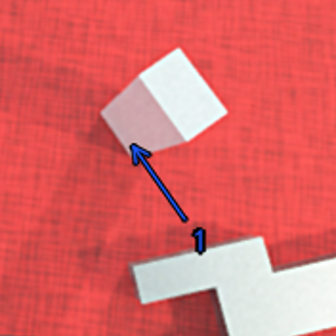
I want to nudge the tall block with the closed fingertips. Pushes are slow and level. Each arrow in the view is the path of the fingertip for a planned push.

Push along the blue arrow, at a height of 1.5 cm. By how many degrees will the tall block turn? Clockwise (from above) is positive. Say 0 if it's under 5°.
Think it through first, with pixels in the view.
The push goes from (184, 219) to (133, 146).
In the view, it goes mostly up.
The center of mass is at (151, 112). Projected to the push's height, it's at (136, 121).
The push's line passes left of the center of mass.
Pushing up, left of the center of mass, turns it clockwise.
Answer: 26
